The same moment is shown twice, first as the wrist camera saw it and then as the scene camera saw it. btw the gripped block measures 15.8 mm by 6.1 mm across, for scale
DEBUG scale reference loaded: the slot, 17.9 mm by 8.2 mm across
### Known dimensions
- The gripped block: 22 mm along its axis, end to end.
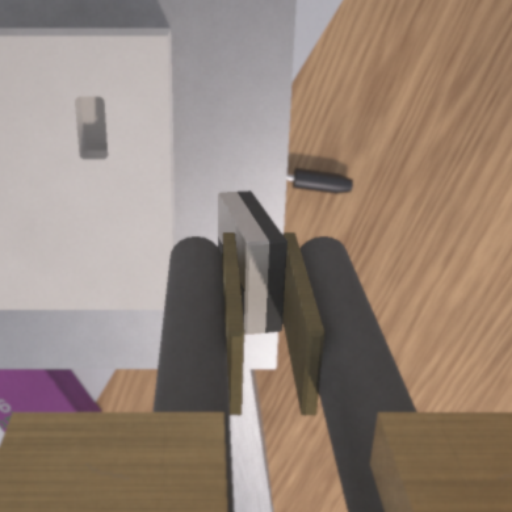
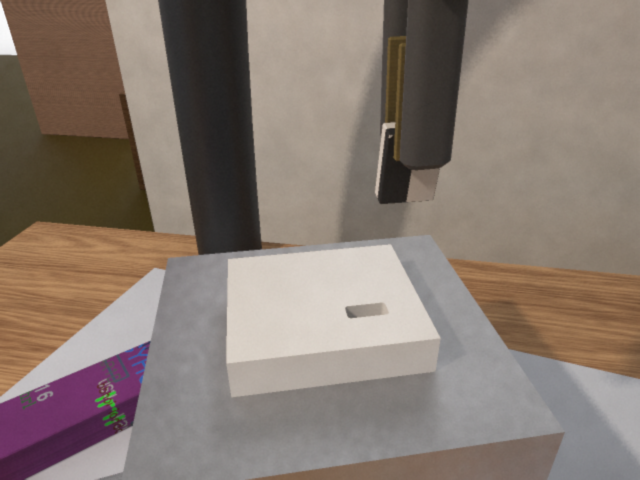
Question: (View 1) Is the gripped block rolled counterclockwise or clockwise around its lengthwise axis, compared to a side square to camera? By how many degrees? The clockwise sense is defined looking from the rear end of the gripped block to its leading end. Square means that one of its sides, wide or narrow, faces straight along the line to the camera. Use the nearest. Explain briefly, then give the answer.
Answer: Across its leading end, its midline runs from (219, 233) to (248, 231)
Square to the camera, that would run from (221, 239) to (247, 225)
So it's rolled about 27° clockwise
Final answer: Clockwise, 27°
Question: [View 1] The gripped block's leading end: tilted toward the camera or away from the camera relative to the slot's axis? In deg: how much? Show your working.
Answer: Leading end at (234, 232)
20 mm back along its center line: (262, 283)
If it were straight, that would be at (239, 285)
The difference has a component of 6.5 px toward the camera
At about 5.93 px/mm, that's 6.5 / 5.93 = 1.1 mm
Its rear end leans asin(1.1 / 20) = 3° that way, so its leading end points away from the camera
Final answer: Away, 3°
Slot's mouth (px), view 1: (91, 128)
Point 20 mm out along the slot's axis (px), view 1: (78, 149)
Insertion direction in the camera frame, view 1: [0.00, -0.43, 0.90]
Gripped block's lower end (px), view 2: (403, 196)
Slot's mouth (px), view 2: (366, 310)
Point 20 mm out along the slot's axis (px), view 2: (368, 271)
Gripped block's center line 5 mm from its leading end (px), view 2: (406, 182)
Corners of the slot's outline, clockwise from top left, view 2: (344, 306), (384, 302), (389, 314), (348, 318)
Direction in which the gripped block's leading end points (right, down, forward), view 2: [-0.03, 0.75, 0.66]
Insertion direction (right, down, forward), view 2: [0.01, 0.86, 0.52]
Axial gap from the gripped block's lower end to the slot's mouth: 70.8 mm
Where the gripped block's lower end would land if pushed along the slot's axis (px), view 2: (388, 374)
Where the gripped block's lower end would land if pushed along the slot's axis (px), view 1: (224, 130)
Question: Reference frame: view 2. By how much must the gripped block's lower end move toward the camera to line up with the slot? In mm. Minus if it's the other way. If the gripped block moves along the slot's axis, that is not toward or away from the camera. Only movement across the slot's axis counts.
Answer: -35.6
